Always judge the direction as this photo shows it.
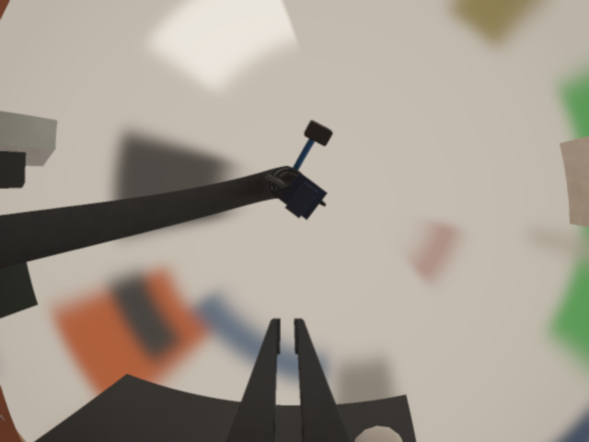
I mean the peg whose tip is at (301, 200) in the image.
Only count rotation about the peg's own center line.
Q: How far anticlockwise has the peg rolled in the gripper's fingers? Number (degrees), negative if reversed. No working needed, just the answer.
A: -12
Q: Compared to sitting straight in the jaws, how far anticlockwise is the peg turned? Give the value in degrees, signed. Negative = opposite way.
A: -12
